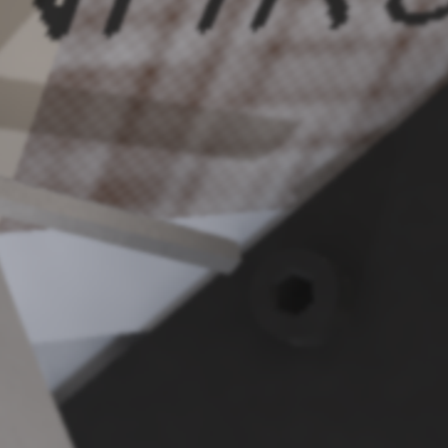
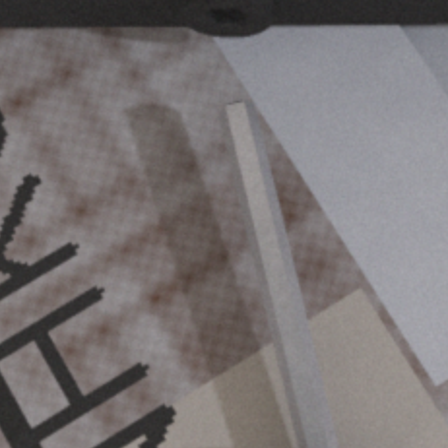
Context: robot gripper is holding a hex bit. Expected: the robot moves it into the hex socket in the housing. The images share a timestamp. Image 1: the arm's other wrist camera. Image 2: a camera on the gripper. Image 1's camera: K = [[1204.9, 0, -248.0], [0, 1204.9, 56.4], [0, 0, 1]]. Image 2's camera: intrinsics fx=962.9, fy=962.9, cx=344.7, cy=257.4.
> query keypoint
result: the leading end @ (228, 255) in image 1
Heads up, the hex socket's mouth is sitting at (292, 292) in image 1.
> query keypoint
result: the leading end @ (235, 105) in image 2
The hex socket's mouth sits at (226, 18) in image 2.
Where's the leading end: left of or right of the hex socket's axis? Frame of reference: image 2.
right

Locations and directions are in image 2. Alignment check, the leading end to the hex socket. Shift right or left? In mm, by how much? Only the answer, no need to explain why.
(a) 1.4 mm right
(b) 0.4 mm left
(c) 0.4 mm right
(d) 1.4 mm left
d

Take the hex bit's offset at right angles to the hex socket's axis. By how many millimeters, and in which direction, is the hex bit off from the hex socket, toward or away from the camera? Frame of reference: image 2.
2.7 mm away from the camera

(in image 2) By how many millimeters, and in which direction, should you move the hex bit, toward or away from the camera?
2.7 mm toward the camera

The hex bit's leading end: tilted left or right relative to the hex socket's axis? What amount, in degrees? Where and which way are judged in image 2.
left, 14.5°

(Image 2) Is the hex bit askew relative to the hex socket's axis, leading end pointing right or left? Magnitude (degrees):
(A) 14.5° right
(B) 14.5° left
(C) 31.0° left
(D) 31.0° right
B

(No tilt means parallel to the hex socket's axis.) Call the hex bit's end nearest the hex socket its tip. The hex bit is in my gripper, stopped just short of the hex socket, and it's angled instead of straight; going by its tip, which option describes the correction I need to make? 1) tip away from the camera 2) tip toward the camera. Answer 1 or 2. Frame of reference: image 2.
1

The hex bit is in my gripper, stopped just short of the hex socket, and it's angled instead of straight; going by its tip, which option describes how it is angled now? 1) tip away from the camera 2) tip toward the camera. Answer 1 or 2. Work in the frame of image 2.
2
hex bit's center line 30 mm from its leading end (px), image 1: (23, 201)
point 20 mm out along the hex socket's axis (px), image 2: (222, 178)
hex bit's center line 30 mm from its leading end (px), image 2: (293, 345)
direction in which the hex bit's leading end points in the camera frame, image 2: [-0.24, -0.96, 0.11]
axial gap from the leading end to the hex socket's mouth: 10.0 mm
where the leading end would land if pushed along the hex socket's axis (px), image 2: (237, 28)
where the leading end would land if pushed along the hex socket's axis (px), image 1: (273, 280)

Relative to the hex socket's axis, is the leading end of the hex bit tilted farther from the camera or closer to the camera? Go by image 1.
closer

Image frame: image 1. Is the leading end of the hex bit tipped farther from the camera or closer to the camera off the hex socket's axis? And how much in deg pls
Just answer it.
closer, 10.0°

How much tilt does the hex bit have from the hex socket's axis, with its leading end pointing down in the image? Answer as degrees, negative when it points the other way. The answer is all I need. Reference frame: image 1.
-10.9

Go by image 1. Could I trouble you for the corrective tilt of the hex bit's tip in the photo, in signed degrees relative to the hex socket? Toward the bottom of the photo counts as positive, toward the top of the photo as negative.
+10.9°
